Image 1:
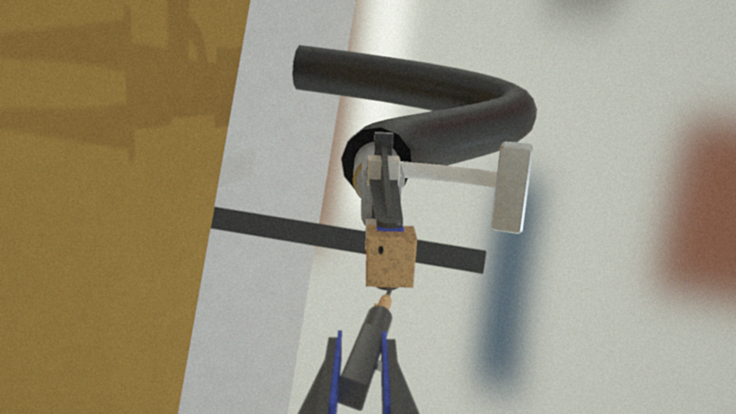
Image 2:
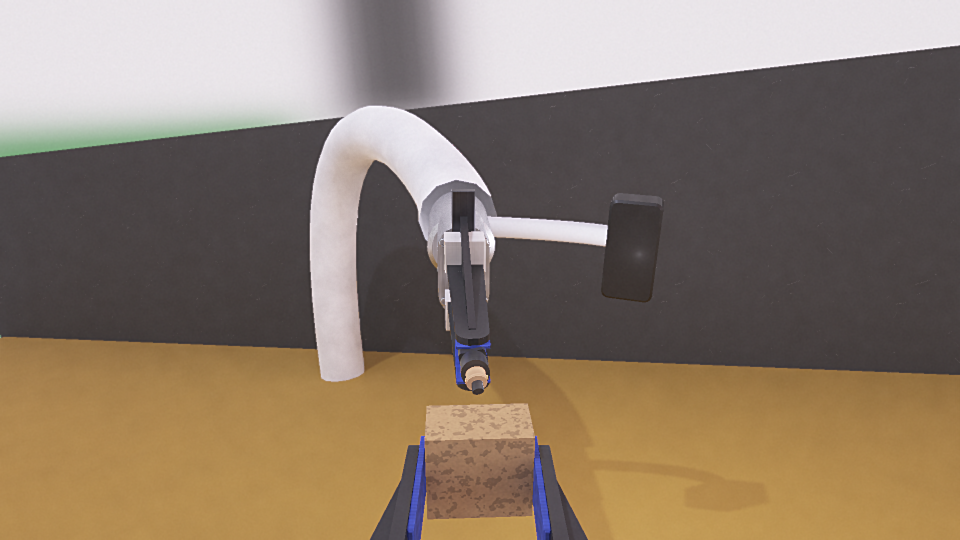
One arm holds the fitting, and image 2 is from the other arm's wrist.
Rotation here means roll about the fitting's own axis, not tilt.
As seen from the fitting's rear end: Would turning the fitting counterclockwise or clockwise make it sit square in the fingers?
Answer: counterclockwise
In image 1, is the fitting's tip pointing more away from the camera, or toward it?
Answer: away
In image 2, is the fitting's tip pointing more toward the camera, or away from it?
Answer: toward
